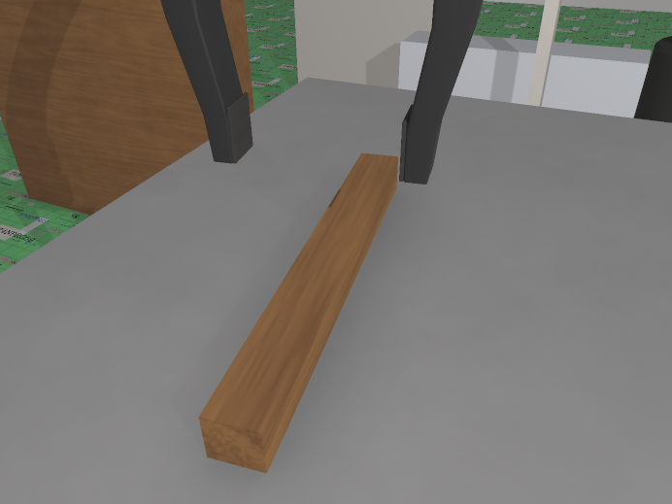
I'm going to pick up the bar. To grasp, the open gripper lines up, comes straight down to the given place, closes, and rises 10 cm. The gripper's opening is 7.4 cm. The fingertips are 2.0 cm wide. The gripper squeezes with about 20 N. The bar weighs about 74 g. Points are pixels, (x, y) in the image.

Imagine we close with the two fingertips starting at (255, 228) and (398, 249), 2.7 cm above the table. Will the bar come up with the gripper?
No.
